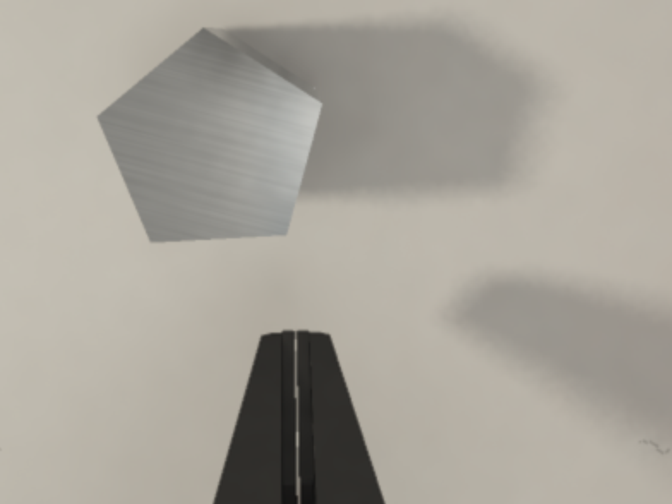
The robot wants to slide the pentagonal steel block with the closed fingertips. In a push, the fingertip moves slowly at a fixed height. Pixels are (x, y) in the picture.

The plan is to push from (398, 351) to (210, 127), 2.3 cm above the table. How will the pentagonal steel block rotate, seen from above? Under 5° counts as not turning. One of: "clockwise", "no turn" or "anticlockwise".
no turn
